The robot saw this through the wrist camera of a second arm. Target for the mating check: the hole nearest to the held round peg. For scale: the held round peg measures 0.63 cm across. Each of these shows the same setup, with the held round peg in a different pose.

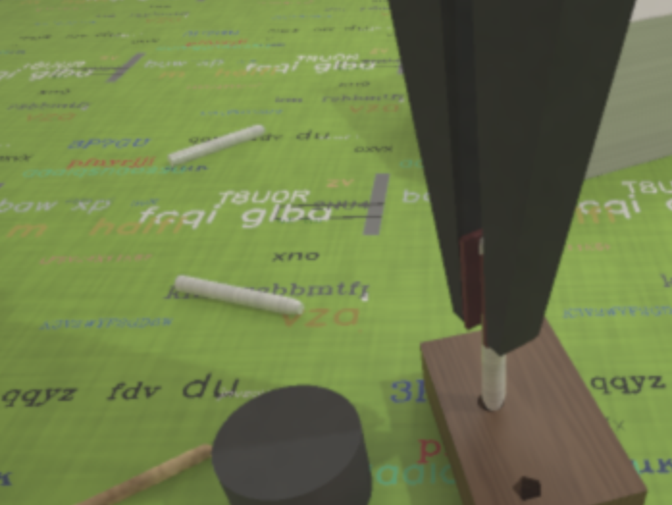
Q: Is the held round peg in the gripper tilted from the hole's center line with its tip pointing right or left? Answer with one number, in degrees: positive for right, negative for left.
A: 0
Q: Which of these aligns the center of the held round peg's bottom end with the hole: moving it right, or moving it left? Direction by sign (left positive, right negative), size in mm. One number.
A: 0.8
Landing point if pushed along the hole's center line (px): [493, 405]

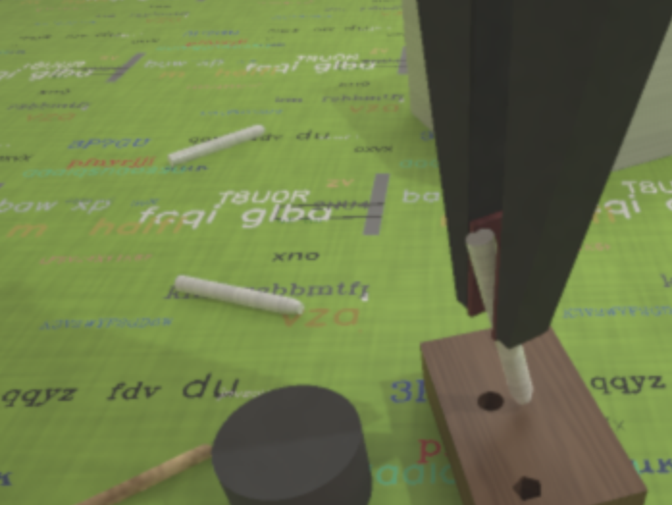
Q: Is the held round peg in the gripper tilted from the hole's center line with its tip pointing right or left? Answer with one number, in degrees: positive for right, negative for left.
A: 12
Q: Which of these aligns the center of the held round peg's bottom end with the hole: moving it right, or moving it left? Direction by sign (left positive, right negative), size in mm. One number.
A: 9.1
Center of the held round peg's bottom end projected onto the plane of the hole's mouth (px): [523, 406]

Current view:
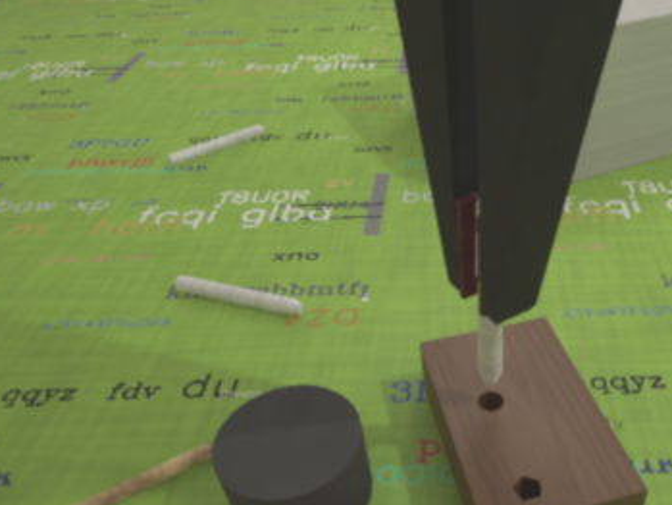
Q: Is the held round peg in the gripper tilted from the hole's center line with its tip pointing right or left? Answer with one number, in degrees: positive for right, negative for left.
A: 0
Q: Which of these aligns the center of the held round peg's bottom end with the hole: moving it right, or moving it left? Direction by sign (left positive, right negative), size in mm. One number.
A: 0.0
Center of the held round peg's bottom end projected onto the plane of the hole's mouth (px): [490, 401]

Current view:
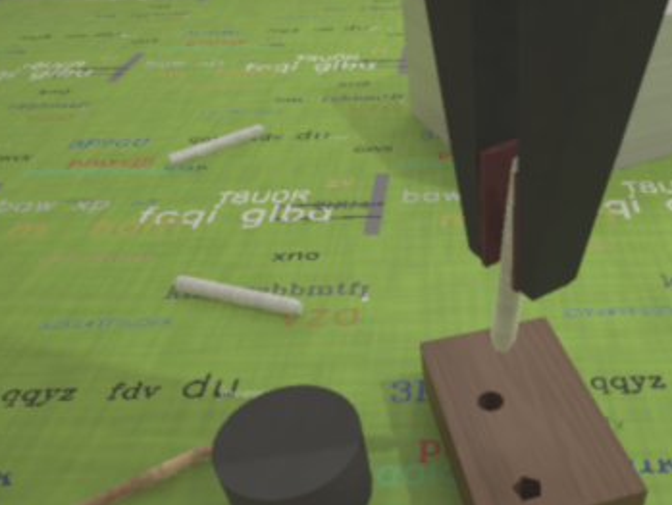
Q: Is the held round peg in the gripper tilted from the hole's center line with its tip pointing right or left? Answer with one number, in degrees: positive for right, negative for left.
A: -5
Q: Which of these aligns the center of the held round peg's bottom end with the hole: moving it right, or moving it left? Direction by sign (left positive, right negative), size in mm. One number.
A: 2.9
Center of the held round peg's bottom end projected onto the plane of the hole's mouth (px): [500, 408]

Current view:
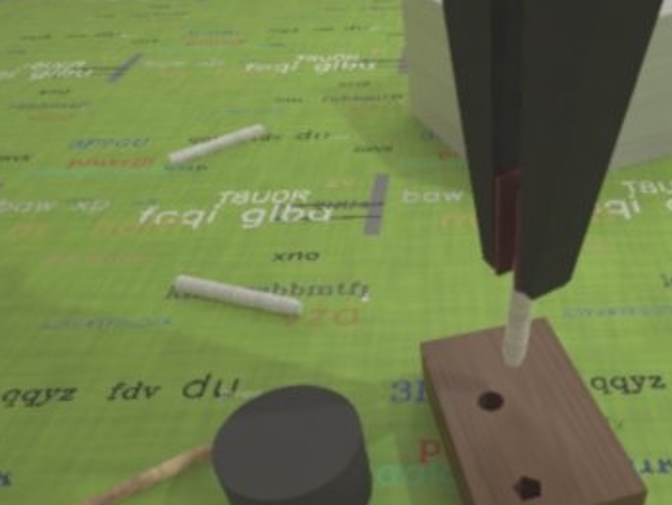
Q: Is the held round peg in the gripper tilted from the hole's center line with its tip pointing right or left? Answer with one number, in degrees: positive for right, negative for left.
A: -5
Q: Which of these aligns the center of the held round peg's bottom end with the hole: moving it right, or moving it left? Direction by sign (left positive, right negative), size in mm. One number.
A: 5.9
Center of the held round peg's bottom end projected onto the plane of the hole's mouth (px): [511, 390]

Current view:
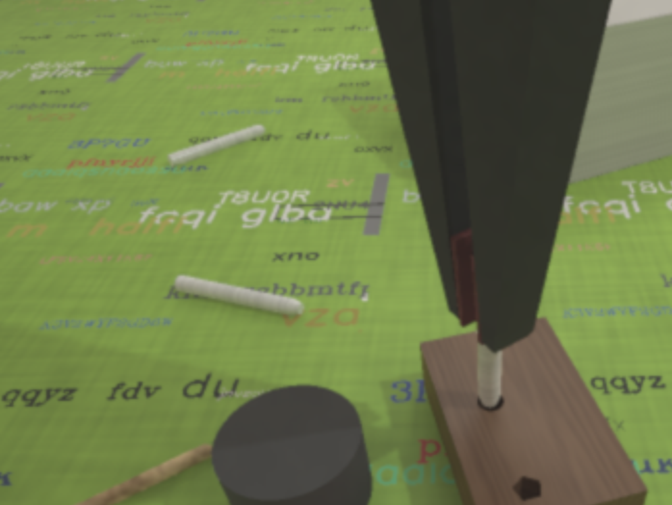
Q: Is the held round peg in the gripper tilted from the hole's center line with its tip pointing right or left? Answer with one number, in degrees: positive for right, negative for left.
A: 0
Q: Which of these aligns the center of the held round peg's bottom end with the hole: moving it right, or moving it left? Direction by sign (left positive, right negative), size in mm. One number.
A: -0.3
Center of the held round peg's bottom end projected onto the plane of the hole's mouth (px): [489, 402]

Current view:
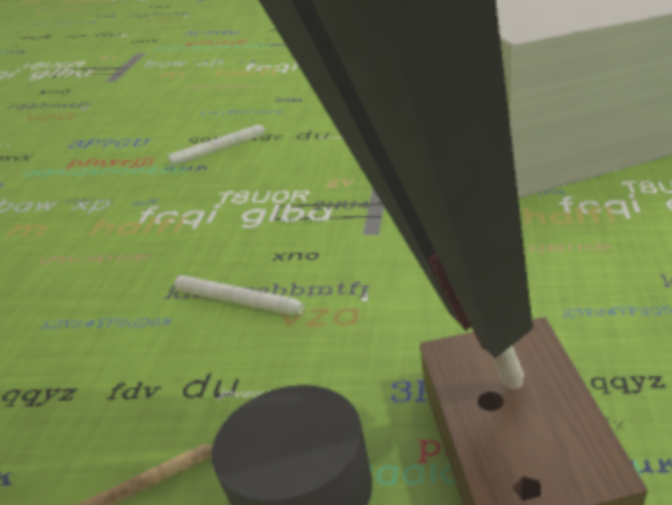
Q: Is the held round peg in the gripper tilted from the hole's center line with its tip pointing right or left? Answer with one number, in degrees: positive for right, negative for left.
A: 14
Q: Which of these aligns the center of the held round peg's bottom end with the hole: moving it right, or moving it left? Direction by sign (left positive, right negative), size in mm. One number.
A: 6.9
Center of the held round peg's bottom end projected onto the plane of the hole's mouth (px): [515, 389]

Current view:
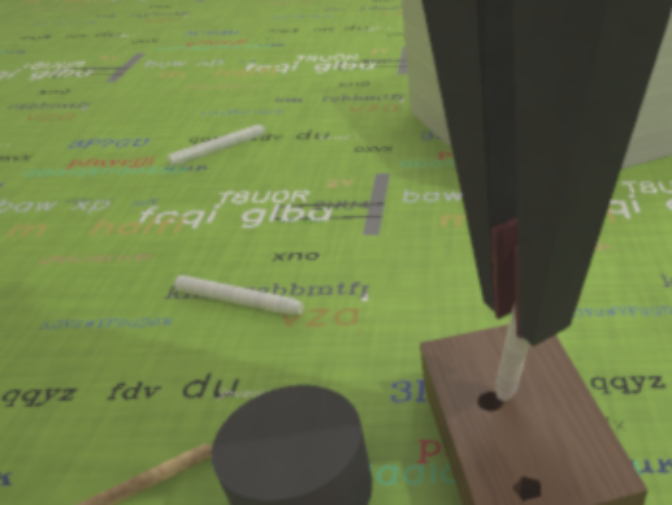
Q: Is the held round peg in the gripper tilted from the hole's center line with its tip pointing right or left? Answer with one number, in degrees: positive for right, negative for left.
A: -10
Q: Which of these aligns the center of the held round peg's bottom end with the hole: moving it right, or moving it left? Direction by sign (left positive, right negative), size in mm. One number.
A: 3.7
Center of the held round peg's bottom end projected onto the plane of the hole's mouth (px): [503, 396]
